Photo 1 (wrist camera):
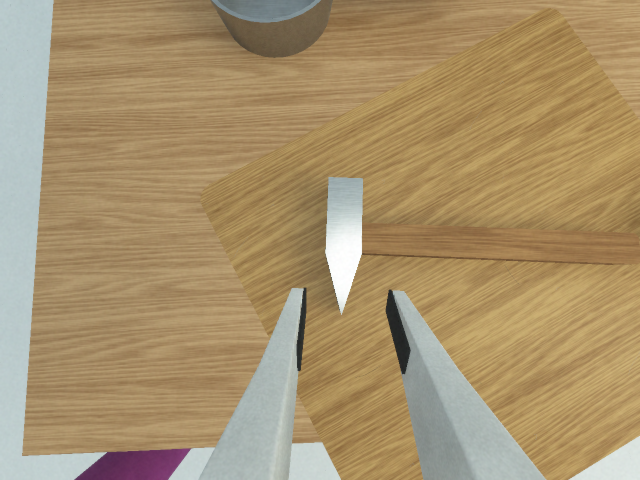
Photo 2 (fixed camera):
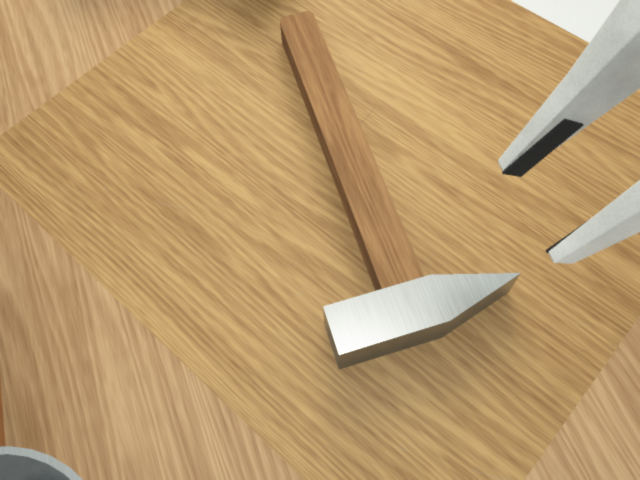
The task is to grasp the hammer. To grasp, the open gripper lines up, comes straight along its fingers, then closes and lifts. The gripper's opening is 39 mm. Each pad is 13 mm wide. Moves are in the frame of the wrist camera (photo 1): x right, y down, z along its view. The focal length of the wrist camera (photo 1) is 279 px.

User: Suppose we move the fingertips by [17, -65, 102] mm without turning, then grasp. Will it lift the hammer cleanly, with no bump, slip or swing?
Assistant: No.

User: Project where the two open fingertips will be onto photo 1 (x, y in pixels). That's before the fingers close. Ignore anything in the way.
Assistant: [332, 197] and [378, 197]
